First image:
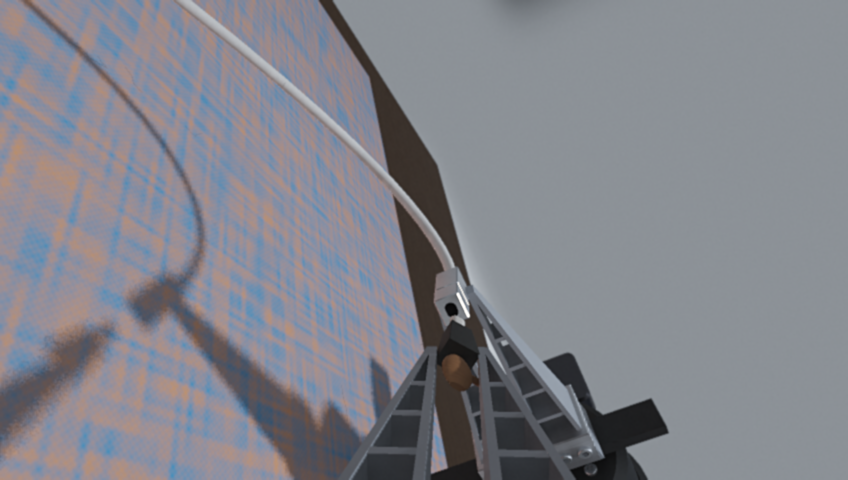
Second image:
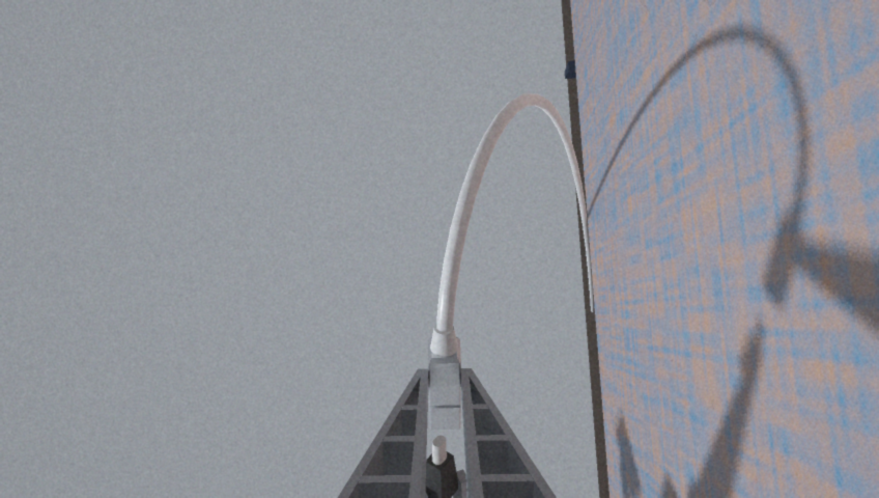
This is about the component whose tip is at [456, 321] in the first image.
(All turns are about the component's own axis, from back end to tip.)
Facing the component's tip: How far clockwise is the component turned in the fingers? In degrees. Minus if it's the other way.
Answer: -30
